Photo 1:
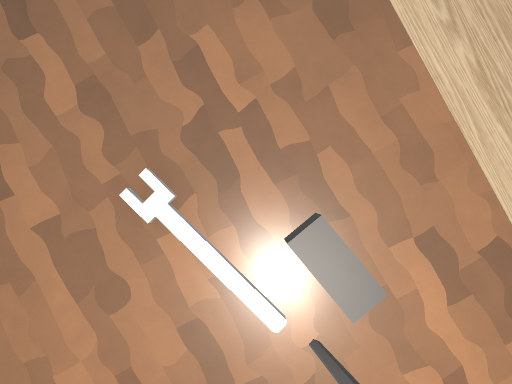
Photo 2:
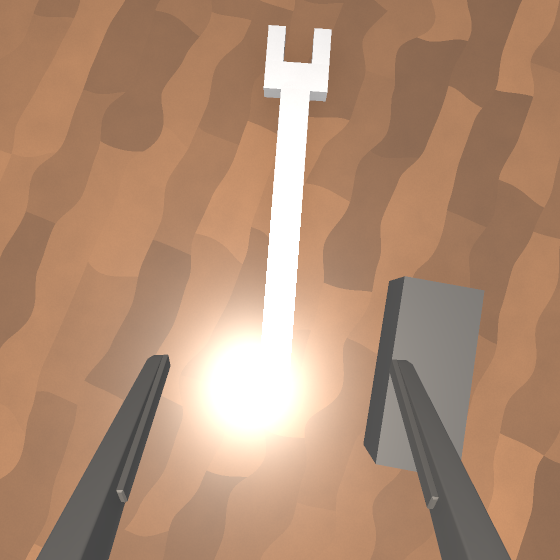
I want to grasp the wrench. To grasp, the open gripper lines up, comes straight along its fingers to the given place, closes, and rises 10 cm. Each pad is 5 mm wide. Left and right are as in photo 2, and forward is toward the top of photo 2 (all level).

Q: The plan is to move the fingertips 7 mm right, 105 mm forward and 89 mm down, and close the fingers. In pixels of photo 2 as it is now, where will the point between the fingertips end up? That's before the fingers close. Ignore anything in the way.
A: (293, 139)

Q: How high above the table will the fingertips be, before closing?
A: 28 mm

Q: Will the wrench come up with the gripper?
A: No

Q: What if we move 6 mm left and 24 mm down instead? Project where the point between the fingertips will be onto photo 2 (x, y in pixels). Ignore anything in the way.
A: (262, 353)

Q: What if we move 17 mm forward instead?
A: (279, 302)

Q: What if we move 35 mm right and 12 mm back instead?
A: (403, 406)

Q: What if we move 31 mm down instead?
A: (280, 351)

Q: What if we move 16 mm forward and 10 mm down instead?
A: (278, 304)

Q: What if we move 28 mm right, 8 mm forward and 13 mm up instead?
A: (392, 336)

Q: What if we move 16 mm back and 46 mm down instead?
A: (280, 388)
